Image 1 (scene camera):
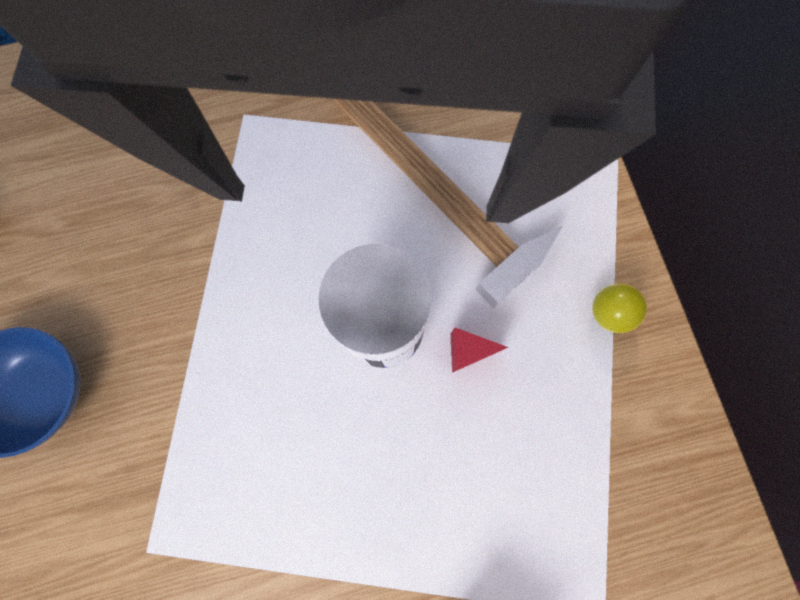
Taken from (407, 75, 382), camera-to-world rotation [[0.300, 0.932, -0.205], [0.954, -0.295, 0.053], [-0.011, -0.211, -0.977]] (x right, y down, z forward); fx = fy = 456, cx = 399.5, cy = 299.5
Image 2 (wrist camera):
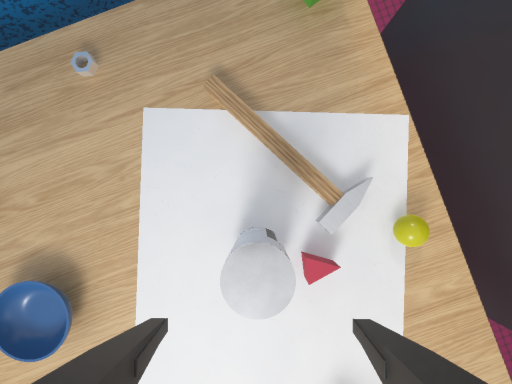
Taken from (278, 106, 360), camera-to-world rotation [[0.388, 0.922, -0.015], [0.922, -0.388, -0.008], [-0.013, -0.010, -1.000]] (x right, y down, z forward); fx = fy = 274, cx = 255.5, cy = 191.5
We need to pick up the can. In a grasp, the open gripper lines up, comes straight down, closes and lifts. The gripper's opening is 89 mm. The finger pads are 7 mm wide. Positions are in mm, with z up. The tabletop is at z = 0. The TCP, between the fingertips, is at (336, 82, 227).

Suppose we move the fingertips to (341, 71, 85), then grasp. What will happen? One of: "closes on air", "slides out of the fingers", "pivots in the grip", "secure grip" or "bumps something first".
secure grip

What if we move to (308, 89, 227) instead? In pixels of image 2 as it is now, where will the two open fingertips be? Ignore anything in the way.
(160, 264) and (343, 264)

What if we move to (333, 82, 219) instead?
(170, 310) and (344, 311)

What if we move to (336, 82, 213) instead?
(176, 312) and (343, 312)

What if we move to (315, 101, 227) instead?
(187, 269) and (371, 269)
